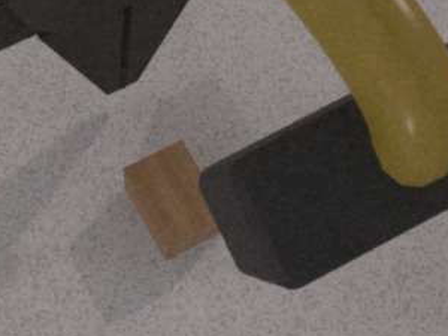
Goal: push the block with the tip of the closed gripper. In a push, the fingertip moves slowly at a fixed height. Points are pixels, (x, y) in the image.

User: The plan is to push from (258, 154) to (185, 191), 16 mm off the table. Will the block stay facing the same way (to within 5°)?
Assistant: Yes.
